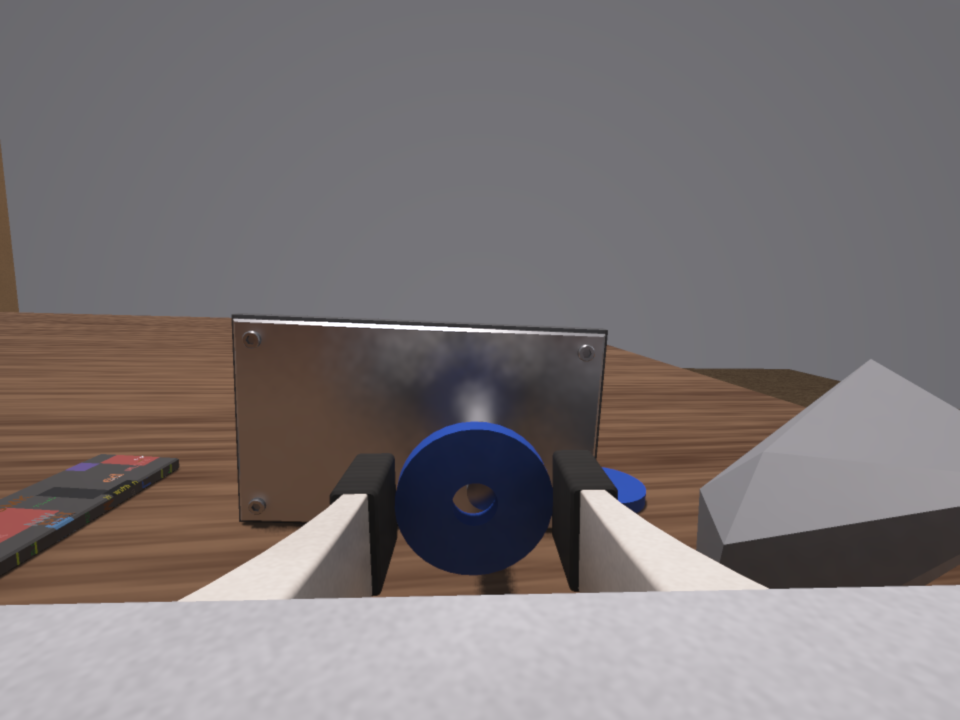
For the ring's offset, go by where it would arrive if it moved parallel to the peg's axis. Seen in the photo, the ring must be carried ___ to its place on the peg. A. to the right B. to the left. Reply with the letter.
A
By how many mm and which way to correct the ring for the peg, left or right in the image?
3 mm right
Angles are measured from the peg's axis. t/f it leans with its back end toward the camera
false
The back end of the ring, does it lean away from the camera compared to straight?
Yes
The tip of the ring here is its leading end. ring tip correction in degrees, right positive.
2
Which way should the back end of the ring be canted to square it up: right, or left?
It should be canted left.
